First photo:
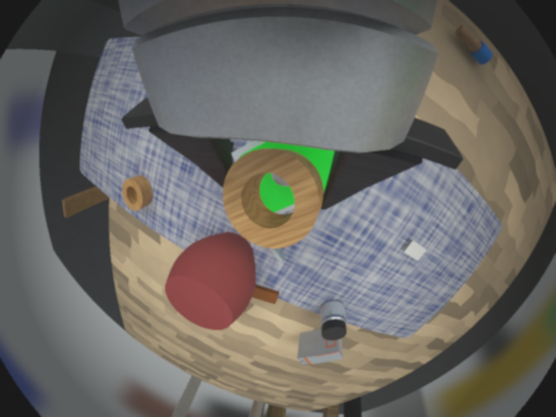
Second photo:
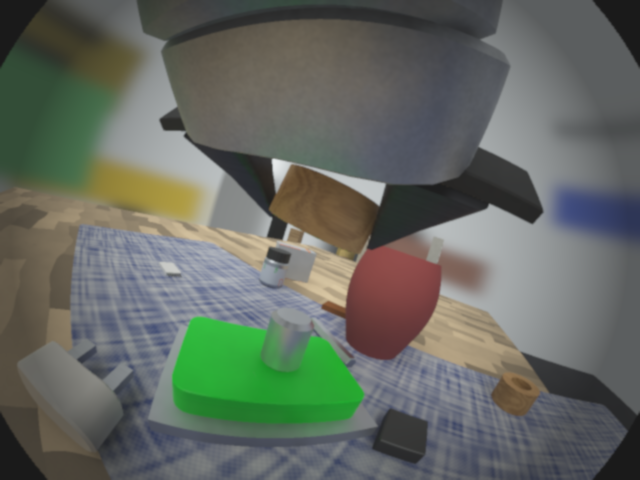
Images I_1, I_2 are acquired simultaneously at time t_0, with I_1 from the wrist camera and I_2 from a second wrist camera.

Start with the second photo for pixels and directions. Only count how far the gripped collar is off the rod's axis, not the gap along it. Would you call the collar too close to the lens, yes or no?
No
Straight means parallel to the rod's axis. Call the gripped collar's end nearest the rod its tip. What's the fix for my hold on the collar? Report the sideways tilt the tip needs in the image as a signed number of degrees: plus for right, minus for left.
8°
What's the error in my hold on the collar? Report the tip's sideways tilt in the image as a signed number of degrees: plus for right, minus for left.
-8°
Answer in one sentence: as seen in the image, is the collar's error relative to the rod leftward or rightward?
Its error is leftward.
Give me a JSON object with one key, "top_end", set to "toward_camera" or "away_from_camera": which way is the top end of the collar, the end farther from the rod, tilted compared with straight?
{"top_end": "toward_camera"}
